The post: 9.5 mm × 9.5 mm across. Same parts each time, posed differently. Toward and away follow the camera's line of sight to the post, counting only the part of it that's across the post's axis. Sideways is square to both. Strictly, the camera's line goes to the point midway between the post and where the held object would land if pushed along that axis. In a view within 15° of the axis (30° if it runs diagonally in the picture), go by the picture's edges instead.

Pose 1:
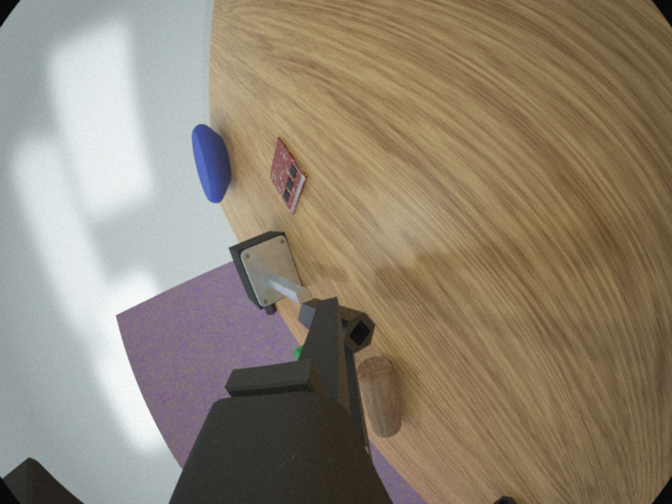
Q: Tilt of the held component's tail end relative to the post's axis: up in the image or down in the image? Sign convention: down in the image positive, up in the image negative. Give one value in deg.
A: -5
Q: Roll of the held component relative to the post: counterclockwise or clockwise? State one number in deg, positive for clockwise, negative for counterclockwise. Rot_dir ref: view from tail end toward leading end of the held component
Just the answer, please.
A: -21
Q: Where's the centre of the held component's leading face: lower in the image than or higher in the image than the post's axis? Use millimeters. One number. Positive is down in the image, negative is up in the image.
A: 7
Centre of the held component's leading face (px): (311, 313)
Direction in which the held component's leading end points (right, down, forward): [-0.58, 0.00, 0.82]

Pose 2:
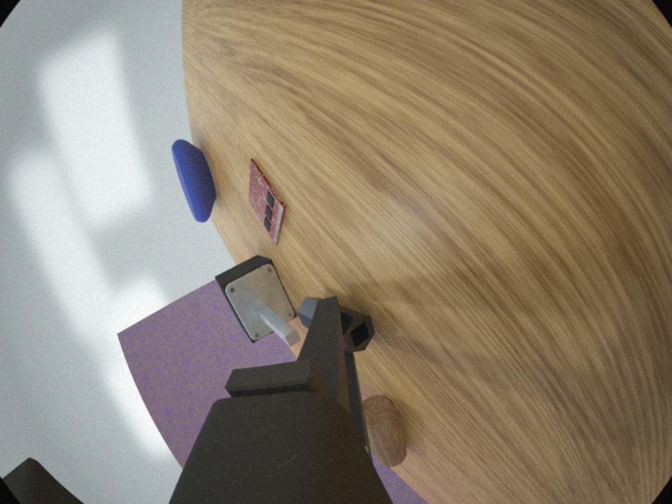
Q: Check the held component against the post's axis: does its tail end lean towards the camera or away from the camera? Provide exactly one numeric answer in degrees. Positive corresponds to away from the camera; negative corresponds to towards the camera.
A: 0
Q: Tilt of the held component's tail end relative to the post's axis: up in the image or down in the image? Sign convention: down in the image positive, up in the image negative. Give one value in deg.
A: -2
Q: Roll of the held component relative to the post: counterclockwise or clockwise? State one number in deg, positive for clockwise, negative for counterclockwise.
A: 3
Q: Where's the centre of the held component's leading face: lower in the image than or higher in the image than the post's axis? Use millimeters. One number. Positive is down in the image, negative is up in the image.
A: -21
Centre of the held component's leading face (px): (311, 311)
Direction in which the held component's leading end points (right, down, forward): [-0.58, -0.06, 0.81]

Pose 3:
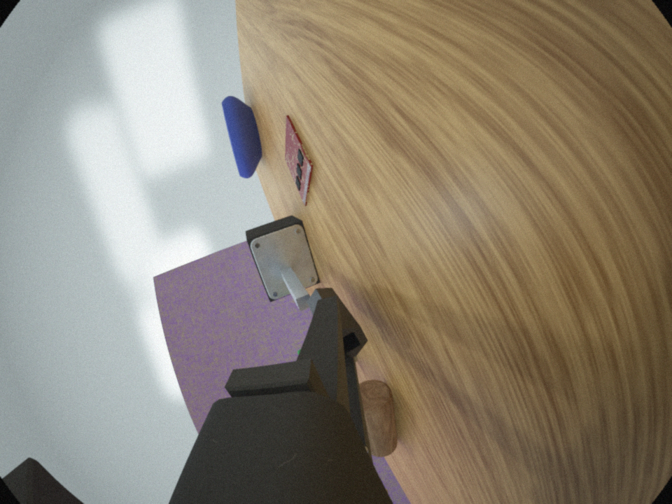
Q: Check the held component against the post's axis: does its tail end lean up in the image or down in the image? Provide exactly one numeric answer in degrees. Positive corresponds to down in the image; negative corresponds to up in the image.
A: 1
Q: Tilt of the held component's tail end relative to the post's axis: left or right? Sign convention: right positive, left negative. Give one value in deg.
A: -4
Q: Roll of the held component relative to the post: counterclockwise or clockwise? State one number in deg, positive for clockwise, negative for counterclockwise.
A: -11
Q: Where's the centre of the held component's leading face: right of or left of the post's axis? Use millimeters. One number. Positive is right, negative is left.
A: 10
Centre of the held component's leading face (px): (322, 300)
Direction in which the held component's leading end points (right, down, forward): [-0.30, -0.27, 0.91]

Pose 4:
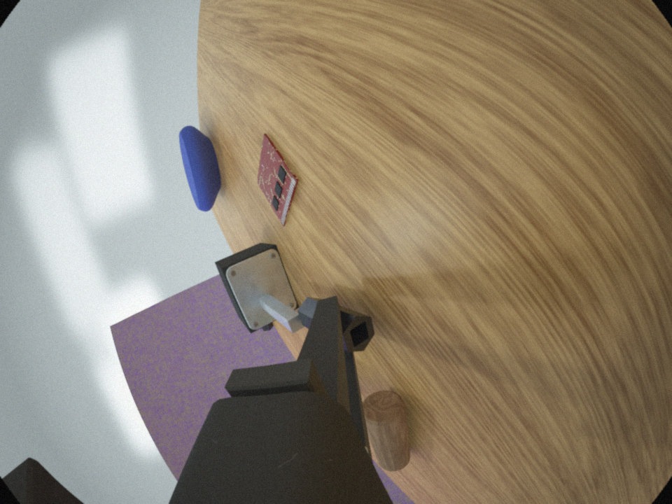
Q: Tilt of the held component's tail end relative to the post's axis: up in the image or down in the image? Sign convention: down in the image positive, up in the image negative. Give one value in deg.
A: -1
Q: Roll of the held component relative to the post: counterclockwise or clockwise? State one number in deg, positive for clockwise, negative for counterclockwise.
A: 3
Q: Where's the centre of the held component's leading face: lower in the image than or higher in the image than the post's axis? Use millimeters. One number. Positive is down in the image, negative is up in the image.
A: -11
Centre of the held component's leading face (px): (311, 311)
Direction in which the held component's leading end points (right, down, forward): [-0.57, -0.05, 0.82]

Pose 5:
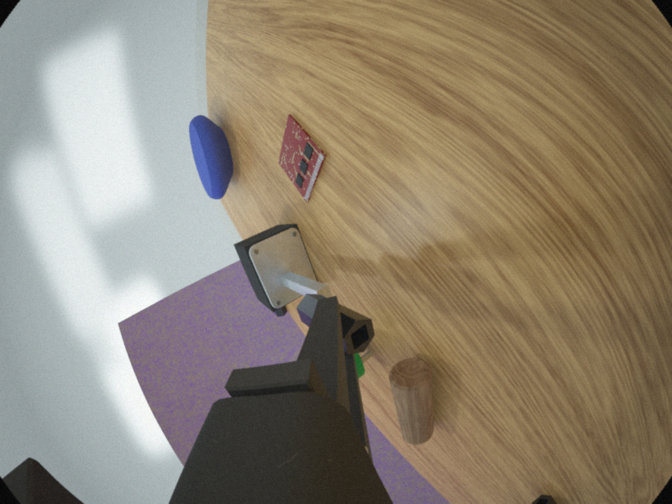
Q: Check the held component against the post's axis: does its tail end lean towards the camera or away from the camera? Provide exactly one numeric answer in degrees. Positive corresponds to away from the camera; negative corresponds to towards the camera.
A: 3
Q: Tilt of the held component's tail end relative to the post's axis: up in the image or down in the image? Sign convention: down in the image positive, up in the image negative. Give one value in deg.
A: 2
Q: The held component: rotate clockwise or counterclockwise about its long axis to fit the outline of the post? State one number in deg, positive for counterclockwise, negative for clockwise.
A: 2
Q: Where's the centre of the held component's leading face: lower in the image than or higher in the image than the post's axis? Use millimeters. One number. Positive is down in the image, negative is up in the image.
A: 11
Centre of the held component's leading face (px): (310, 307)
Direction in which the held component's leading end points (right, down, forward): [-0.59, -0.14, 0.80]

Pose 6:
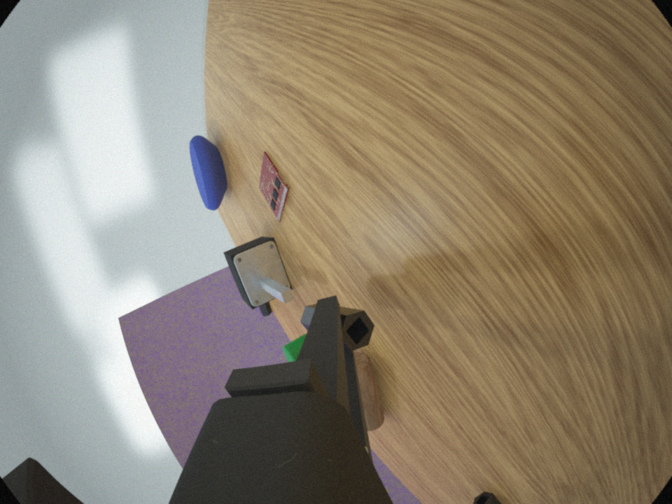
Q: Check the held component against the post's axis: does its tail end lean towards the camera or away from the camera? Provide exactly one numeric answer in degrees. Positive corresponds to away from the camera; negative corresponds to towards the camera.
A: -8
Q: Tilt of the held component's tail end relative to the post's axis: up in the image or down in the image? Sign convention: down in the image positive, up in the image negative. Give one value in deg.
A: -6
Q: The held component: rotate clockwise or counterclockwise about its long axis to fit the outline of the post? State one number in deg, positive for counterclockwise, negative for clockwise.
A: -13
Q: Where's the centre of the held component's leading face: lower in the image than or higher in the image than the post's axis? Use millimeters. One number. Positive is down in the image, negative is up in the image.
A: 4
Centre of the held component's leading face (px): (314, 318)
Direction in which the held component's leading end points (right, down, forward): [-0.51, 0.09, 0.85]
